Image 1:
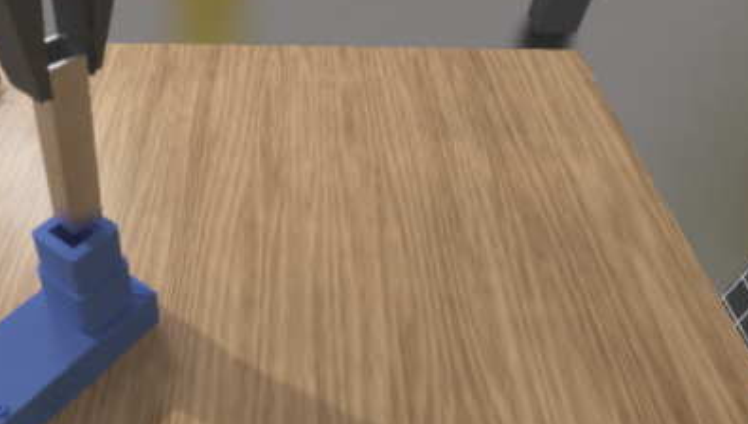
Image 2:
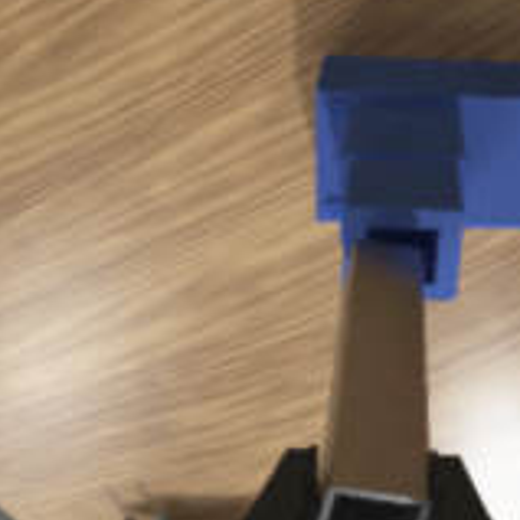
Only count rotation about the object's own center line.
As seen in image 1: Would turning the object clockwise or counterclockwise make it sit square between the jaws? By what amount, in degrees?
counterclockwise, 10 degrees
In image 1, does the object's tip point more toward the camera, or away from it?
away
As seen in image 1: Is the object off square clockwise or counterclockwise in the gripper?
clockwise
